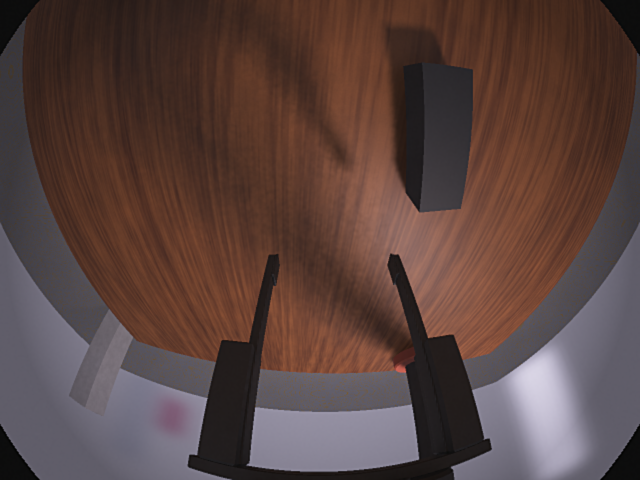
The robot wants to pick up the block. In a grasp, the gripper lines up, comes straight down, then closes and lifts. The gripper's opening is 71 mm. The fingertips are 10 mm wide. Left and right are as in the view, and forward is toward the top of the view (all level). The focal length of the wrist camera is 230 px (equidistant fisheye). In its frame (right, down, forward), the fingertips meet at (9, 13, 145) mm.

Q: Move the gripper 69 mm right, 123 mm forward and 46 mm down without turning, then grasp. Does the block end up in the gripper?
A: Yes
